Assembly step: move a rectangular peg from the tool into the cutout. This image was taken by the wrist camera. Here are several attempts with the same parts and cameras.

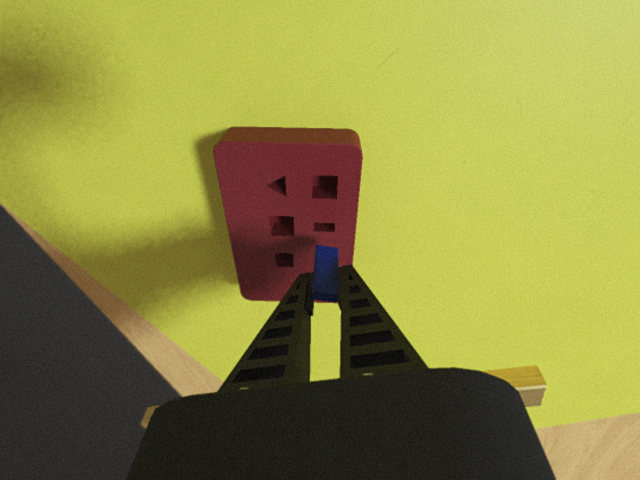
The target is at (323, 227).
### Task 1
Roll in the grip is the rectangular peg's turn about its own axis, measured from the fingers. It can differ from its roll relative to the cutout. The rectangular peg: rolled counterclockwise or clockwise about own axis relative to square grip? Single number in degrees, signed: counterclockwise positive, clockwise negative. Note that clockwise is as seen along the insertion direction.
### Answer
-27
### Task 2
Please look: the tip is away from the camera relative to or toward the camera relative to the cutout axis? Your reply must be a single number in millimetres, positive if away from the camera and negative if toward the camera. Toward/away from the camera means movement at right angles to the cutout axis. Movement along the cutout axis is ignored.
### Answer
4.2
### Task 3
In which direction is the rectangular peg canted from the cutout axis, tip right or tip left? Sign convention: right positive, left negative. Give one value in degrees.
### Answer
0
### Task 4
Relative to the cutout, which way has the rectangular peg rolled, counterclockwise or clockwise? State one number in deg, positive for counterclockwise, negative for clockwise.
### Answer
-10
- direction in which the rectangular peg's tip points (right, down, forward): [0.03, -0.65, 0.76]

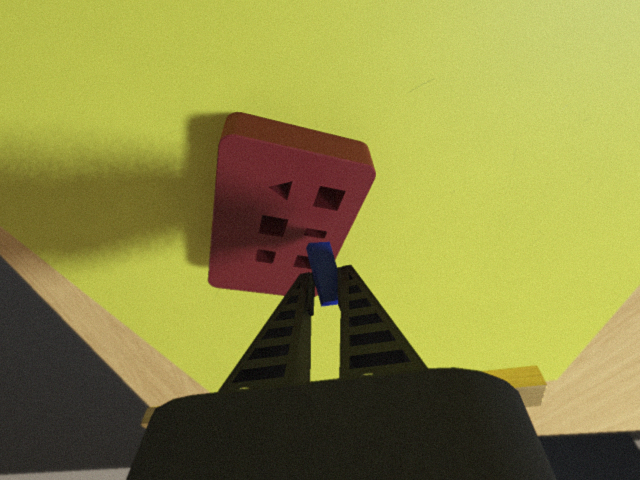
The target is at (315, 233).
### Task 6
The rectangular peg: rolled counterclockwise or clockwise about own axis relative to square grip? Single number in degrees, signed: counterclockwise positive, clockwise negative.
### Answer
-34
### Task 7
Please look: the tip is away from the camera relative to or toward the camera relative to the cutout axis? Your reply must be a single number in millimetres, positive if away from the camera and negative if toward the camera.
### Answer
-2.4
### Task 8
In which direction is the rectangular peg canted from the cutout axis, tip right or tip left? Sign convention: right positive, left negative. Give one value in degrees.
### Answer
-10
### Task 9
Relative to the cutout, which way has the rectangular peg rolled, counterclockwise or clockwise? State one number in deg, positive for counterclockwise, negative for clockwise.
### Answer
1
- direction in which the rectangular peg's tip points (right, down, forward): [-0.24, -0.84, 0.49]

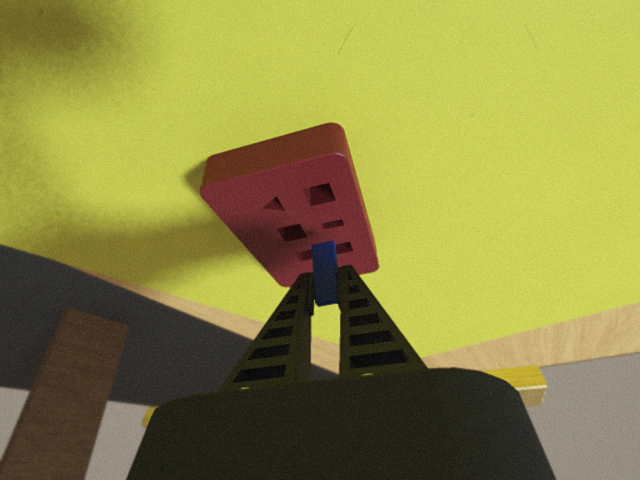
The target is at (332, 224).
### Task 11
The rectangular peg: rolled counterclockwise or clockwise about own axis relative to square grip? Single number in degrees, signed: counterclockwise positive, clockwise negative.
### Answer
0
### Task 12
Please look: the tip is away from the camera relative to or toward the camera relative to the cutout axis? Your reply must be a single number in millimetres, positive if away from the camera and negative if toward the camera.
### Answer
-0.4
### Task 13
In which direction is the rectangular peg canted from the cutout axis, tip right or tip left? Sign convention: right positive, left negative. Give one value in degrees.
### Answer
-1
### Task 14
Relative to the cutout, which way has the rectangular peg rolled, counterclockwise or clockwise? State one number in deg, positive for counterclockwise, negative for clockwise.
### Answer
0
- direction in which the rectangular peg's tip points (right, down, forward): [-0.07, -0.83, 0.56]

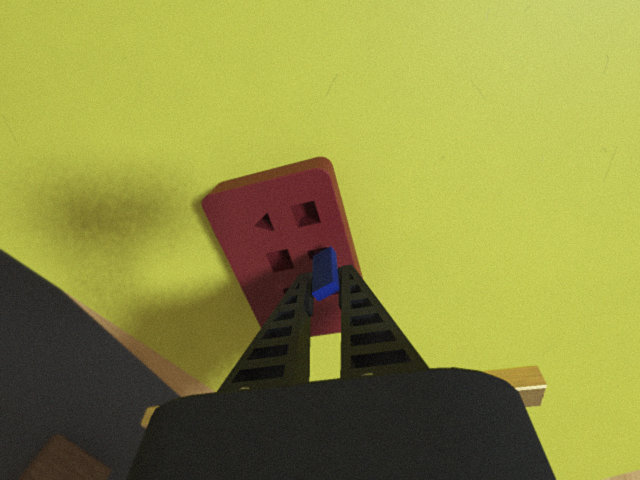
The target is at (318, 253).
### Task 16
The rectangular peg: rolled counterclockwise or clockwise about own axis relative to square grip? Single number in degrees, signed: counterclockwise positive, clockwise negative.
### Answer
17
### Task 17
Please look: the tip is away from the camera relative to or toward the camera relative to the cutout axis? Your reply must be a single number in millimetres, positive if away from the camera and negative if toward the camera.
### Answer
-4.3
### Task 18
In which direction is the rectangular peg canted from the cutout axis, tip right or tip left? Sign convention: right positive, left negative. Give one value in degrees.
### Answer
-5
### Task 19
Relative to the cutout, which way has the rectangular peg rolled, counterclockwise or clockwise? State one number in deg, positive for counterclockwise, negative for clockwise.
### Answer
17
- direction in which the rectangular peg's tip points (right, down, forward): [-0.01, -0.48, 0.88]

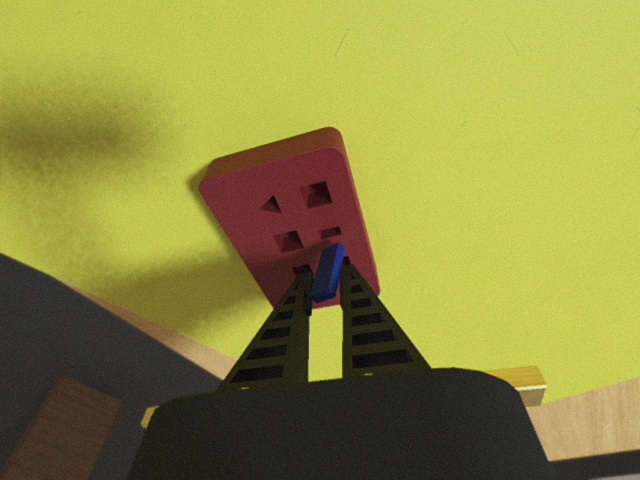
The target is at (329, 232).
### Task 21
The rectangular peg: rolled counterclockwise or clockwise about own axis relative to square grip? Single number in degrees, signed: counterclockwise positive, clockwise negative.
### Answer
23
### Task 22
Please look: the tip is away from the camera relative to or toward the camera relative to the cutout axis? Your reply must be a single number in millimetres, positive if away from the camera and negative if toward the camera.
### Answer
4.6
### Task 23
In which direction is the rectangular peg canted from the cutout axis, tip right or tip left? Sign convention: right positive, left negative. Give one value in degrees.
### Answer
11
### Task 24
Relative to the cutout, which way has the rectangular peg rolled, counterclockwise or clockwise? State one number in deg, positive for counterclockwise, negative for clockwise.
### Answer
23
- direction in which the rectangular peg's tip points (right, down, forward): [0.19, -0.65, 0.73]

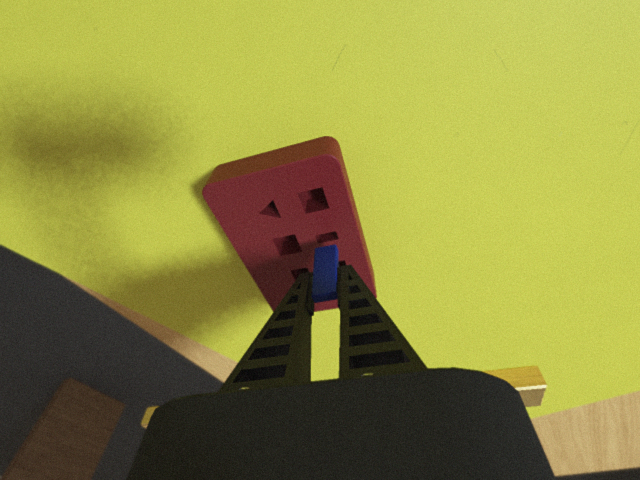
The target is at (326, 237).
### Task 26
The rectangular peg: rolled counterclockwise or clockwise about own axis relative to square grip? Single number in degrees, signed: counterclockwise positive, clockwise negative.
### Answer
0
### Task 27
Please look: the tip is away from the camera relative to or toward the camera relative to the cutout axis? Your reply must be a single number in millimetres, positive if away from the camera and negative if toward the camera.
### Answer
0.0
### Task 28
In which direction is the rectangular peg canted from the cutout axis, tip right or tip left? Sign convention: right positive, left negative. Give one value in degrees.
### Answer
0
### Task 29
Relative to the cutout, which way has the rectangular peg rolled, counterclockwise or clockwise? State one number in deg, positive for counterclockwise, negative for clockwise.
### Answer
0
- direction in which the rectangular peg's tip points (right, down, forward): [0.03, -0.65, 0.76]

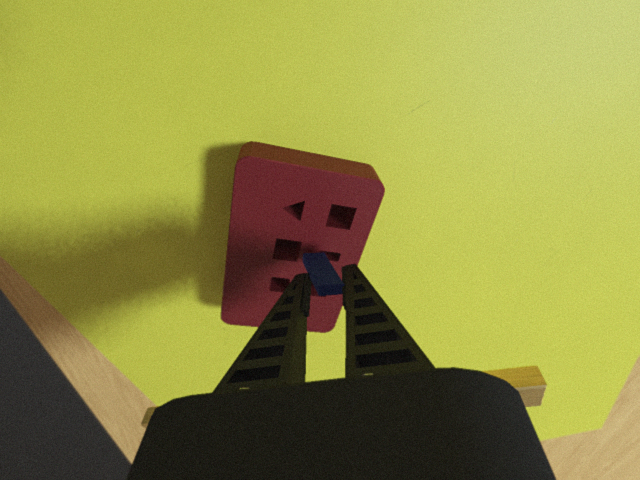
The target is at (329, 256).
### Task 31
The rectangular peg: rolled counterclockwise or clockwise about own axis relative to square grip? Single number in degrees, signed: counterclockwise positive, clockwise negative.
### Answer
-22
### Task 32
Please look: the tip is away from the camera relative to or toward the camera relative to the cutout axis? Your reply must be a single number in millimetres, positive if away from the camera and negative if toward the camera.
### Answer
-2.2
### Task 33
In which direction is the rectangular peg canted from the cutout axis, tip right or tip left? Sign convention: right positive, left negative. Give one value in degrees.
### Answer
-12
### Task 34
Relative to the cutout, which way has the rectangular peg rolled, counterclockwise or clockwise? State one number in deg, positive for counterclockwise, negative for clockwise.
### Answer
6
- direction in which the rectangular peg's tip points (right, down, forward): [-0.27, -0.41, 0.87]

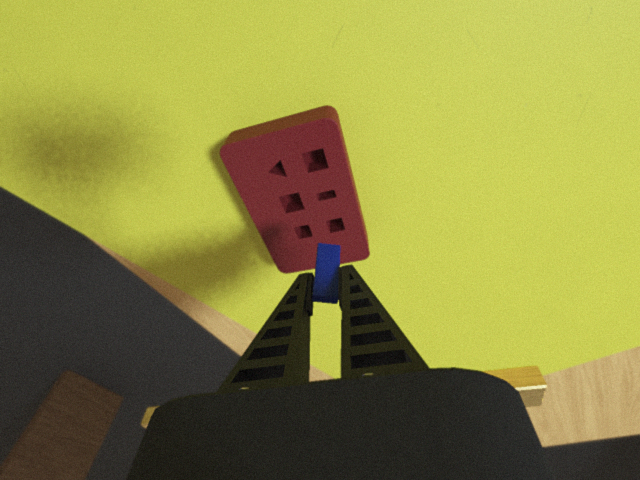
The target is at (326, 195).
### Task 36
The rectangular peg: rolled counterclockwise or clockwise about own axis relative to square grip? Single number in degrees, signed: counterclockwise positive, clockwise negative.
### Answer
-21
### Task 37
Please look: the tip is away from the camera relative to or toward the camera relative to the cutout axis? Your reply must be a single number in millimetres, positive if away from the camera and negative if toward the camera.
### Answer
0.4
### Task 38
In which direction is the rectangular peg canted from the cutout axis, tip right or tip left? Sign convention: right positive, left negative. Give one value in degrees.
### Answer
2
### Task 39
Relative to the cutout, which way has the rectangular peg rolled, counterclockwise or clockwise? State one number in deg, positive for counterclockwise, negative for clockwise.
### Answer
-21
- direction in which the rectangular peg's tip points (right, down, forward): [0.07, -0.73, 0.68]
